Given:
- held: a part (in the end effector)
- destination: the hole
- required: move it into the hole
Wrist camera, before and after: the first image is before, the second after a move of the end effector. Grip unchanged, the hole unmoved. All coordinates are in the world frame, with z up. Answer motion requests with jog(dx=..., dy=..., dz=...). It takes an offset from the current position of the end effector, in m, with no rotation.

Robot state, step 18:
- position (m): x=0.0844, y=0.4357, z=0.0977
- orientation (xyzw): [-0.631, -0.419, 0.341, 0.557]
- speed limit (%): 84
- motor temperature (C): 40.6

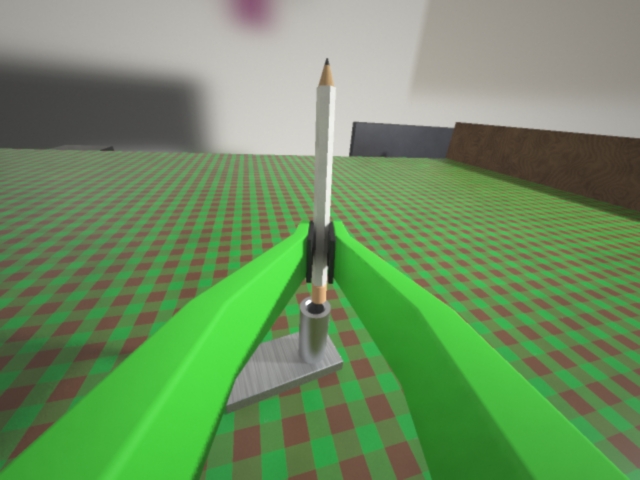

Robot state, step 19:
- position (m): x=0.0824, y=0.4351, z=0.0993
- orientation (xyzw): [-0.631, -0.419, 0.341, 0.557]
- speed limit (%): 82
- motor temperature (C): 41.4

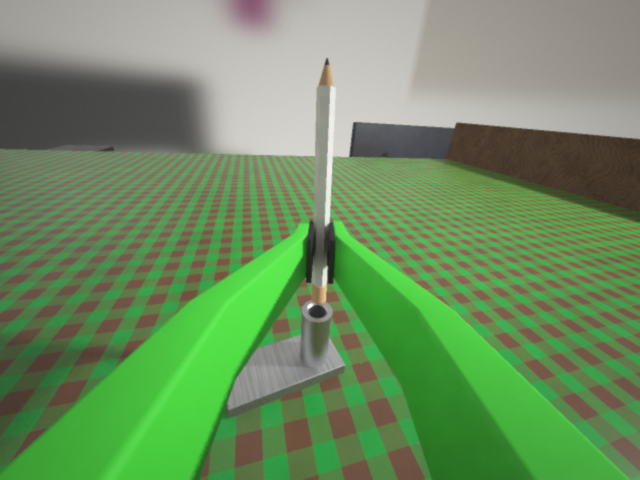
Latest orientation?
[-0.631, -0.419, 0.341, 0.557]
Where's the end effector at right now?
x=0.0824, y=0.4351, z=0.0993
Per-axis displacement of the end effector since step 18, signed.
x=-0.0020, y=-0.0006, z=0.0016
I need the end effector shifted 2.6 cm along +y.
jog(dx=0.0000, dy=0.0260, dz=0.0000)
